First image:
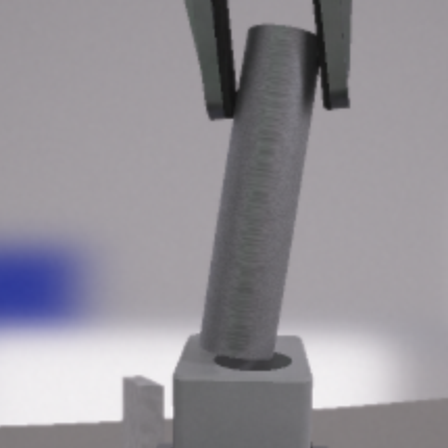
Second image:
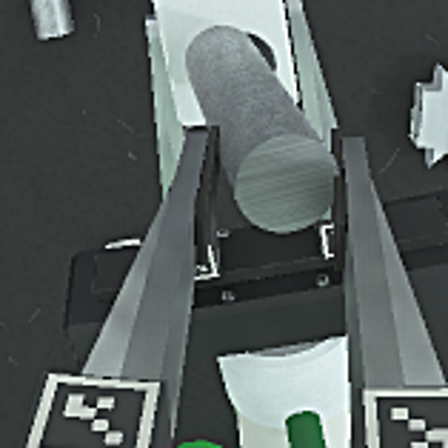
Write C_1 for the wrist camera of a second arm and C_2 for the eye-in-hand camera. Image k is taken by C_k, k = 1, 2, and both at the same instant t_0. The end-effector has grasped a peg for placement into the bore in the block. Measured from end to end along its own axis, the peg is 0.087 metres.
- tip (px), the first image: (236, 350)
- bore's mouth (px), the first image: (253, 360)
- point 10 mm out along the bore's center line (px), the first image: (253, 323)
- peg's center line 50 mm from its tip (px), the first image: (264, 167)
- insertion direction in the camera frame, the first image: [-0.02, 0.97, 0.24]
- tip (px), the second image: (221, 61)
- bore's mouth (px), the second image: (239, 66)
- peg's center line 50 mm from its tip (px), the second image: (253, 120)
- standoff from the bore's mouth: 2 mm
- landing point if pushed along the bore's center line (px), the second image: (221, 58)
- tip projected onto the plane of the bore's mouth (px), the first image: (236, 356)

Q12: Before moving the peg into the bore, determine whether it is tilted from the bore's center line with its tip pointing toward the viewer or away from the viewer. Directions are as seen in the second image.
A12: away

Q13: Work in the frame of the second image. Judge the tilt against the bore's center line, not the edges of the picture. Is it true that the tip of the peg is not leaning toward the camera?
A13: Yes

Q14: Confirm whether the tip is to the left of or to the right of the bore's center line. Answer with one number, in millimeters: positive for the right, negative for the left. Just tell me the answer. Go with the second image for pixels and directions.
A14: -5

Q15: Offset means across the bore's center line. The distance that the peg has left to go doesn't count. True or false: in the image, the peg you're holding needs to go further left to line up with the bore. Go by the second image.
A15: False

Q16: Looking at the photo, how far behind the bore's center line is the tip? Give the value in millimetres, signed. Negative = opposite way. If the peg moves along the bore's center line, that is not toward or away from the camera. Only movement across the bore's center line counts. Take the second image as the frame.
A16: -3

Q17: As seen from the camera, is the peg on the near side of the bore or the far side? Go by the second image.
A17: near

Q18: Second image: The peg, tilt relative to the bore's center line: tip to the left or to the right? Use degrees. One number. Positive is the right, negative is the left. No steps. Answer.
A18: -7.5
